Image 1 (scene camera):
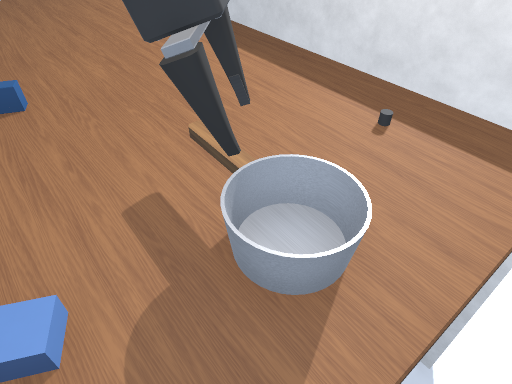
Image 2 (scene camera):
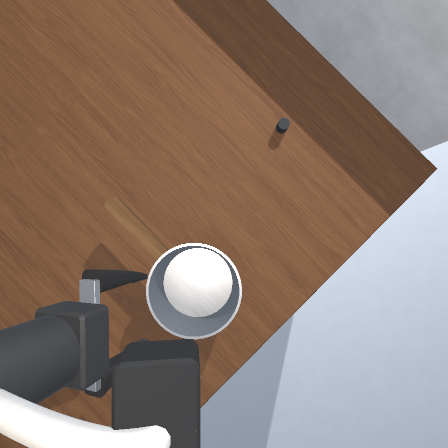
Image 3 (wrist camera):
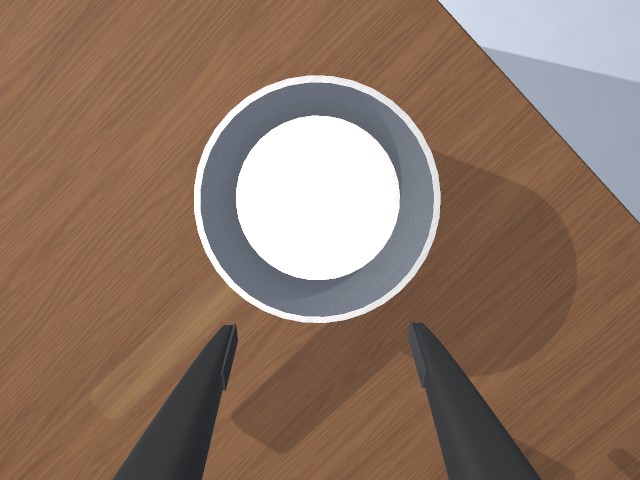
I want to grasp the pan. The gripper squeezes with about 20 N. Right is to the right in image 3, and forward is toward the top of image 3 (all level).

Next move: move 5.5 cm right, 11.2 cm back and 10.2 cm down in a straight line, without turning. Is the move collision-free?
Yes.
